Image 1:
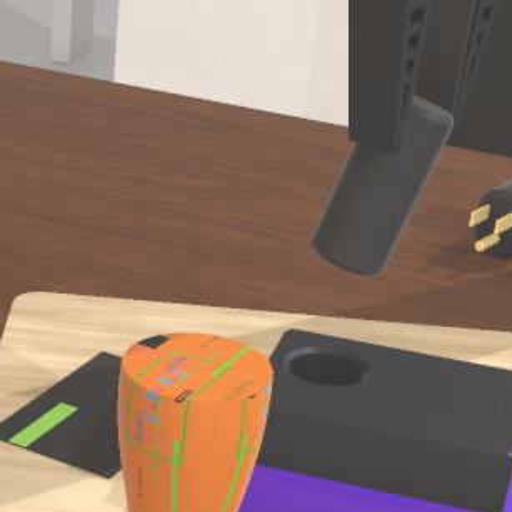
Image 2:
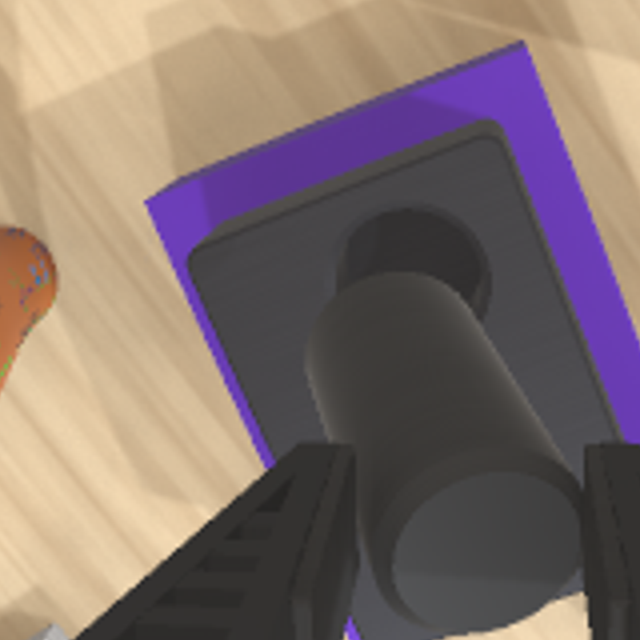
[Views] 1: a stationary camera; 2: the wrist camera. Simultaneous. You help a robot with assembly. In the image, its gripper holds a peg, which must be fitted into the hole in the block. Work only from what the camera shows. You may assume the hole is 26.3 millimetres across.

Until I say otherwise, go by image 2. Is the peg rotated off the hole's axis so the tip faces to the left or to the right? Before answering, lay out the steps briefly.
Tip at (390, 347)
50 mm back along its center line: (478, 534)
If it were straight, that would be at (354, 478)
The difference has a component of 120.8 px to the right
At about 8.8 px/mm, that's 120.8 / 8.8 = 13.7 mm
Its back end leans asin(13.7 / 50) = 16° that way, so its tip points to the left
Answer: left

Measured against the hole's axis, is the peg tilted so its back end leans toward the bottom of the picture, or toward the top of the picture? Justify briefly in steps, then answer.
Tip at (390, 347)
50 mm back along its center line: (478, 534)
If it were straight, that would be at (354, 478)
The difference has a component of 64.6 px toward the bottom of the picture
At about 8.02 px/mm, that's 64.6 / 8.02 = 8.1 mm
Its back end leans asin(8.1 / 50) = 9° that way, so its tip points toward the top of the picture
Answer: down
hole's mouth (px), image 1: (326, 365)
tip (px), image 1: (344, 261)
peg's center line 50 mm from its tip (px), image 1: (412, 115)
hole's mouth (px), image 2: (408, 283)
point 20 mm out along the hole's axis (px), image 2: (399, 314)
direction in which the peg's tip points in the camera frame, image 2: [-0.27, -0.38, 0.88]
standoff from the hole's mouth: 38.1 mm
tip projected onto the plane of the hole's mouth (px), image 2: (407, 284)
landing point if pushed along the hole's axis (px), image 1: (327, 365)
